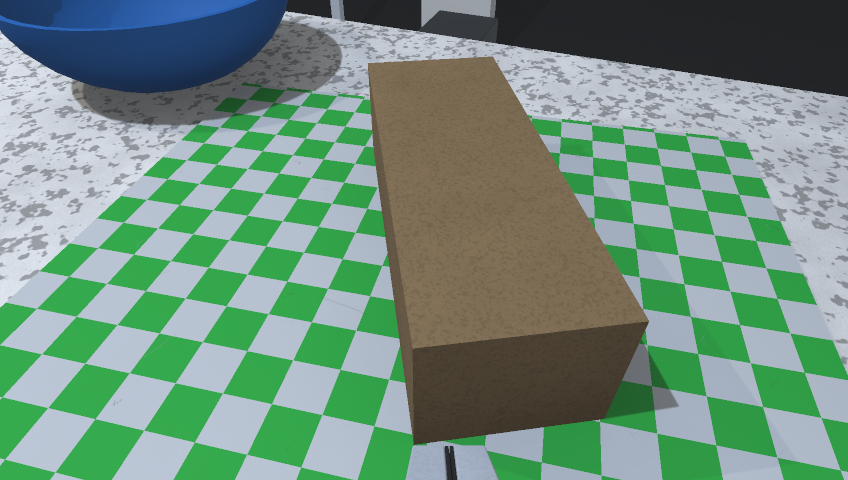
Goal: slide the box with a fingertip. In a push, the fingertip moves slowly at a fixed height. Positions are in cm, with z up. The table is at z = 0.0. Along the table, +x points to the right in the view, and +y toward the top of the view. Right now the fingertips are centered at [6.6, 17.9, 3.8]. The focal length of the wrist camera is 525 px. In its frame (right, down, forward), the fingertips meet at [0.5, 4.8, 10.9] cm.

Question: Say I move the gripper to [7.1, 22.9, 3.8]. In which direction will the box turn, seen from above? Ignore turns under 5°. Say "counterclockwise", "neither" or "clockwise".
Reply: neither

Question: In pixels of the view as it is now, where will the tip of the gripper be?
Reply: [459, 293]

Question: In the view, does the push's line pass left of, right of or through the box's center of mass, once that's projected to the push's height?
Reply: Through it

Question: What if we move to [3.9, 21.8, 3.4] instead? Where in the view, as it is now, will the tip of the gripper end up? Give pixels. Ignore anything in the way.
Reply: [342, 332]

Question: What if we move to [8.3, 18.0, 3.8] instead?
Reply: [527, 468]

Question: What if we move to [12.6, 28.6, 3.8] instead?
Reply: [604, 174]

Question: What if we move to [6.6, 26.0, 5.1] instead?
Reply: [441, 186]

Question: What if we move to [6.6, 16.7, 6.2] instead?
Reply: [457, 479]

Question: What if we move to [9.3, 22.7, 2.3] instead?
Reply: [532, 332]

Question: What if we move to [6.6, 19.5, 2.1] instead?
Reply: [444, 438]
